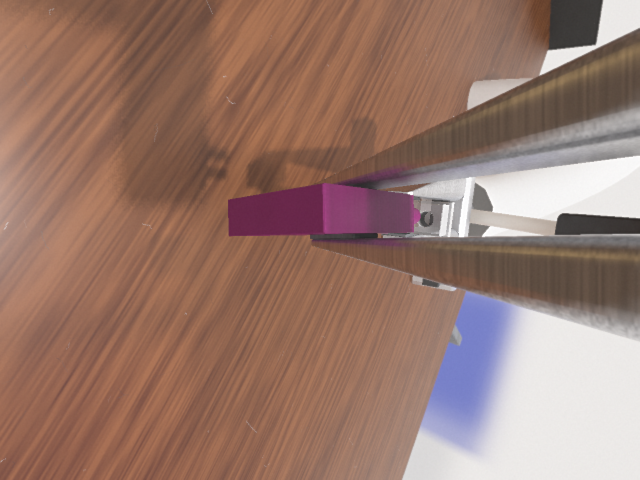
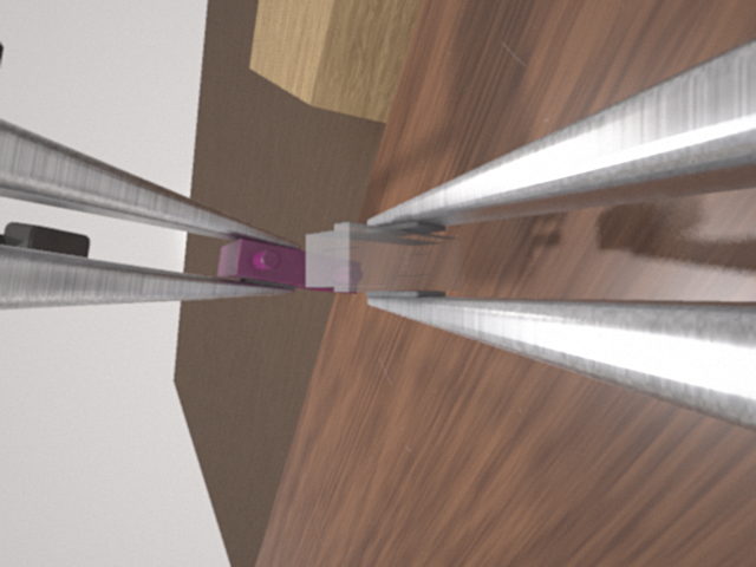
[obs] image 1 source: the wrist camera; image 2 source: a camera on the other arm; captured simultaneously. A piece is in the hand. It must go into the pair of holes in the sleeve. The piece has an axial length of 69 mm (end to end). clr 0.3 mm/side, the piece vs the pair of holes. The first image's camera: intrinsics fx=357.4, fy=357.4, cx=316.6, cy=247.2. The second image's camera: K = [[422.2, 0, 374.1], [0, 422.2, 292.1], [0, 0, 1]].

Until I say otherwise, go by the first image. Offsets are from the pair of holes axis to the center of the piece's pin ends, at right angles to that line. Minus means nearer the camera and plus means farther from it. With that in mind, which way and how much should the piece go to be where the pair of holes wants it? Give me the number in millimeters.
+2.9 mm

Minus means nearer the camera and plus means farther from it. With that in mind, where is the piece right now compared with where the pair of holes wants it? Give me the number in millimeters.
-2.9 mm

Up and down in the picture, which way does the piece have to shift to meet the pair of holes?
Up

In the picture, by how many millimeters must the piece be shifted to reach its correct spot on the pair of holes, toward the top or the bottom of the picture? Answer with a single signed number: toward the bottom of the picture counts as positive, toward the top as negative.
-0.8 mm

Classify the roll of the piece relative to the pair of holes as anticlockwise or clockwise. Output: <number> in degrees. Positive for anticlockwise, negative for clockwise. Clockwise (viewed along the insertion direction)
8

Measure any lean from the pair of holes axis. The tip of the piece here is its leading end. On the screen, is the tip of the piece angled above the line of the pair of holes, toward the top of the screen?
No

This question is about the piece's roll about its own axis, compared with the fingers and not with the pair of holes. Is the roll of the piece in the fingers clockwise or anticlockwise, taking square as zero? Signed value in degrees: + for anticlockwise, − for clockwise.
0

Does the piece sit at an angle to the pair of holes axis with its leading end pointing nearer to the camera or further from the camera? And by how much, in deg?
nearer, 16°

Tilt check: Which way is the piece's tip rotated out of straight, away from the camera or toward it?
The tip is rotated 16° toward the camera.
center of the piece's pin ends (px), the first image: (380, 218)
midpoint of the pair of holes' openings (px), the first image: (391, 216)
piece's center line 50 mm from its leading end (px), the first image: (306, 215)
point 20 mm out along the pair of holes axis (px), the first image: (379, 216)
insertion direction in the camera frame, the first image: [0.50, -0.09, 0.86]
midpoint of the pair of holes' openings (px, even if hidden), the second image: (365, 264)
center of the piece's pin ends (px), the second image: (315, 267)
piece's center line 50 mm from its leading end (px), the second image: (281, 269)
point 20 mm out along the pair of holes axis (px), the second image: (332, 266)
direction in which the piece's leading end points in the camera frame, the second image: [0.47, 0.03, -0.88]
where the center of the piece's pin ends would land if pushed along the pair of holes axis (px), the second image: (359, 264)
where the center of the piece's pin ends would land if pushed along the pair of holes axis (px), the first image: (396, 217)
